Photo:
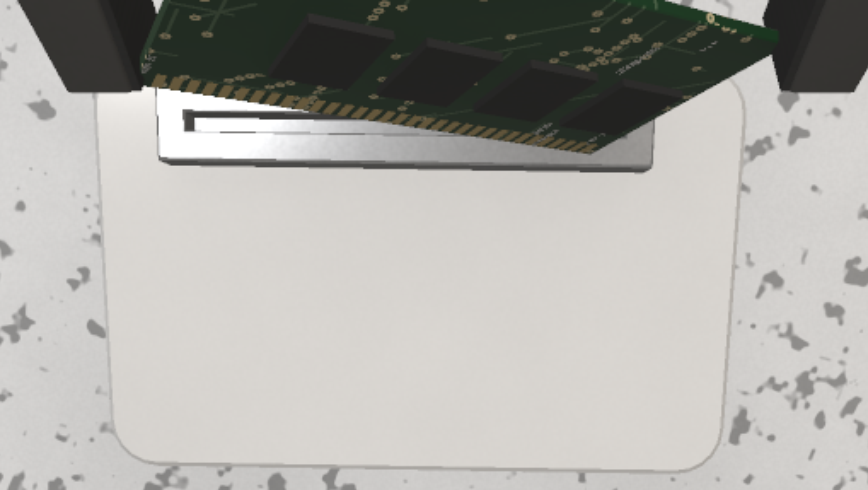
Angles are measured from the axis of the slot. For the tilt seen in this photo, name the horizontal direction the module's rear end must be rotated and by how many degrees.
Left, 29°
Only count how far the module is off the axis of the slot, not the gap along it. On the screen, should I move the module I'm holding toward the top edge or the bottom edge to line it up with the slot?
top
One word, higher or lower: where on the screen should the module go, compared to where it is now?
higher
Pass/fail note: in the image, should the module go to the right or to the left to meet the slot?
To the right
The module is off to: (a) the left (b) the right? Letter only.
a
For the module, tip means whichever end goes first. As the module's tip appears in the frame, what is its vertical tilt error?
Tip tilted down
